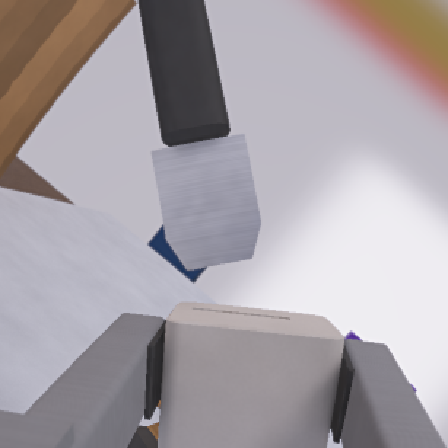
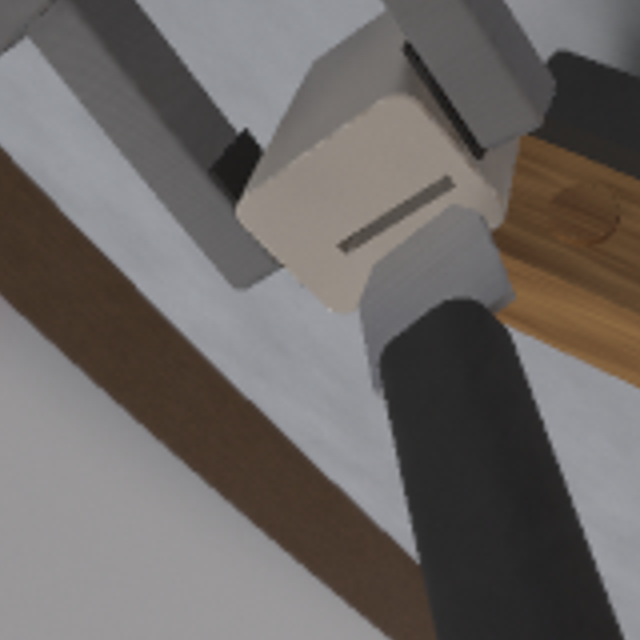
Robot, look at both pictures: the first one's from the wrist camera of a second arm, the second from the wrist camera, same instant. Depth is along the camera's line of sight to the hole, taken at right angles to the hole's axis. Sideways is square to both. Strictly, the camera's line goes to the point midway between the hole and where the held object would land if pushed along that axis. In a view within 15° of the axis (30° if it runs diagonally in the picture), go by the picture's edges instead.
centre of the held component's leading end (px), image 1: (219, 264)
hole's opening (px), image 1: (240, 313)
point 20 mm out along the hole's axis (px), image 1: (249, 230)
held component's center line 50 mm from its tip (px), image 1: (184, 70)
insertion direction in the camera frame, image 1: [-0.10, 0.97, 0.23]
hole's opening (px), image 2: (395, 215)
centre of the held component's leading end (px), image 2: (413, 236)
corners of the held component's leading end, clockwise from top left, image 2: (372, 265), (452, 203), (455, 207), (376, 268)
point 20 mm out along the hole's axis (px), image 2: (373, 288)
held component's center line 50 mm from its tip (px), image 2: (470, 439)
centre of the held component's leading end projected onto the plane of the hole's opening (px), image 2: (424, 197)
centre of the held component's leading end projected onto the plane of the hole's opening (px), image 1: (215, 310)
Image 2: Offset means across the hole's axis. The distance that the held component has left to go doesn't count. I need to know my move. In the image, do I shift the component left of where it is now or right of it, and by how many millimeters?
Left of it, 4 mm
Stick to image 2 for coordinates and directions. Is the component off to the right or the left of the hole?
It's off to the right.
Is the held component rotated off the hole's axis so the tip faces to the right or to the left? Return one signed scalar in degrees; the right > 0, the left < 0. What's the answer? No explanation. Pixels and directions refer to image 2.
-14
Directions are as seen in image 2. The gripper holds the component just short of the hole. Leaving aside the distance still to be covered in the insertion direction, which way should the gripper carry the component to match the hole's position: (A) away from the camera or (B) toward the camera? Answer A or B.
A
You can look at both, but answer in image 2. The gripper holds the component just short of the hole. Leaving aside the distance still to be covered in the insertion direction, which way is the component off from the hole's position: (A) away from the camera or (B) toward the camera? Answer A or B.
B
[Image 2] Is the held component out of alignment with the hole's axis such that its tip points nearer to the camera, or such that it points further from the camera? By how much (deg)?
further, 9°
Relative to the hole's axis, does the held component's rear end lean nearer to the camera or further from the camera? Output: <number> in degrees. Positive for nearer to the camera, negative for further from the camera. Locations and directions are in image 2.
9
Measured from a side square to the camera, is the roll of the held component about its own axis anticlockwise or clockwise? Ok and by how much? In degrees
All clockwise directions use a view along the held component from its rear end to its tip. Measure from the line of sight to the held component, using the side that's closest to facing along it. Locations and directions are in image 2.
anticlockwise, 26°
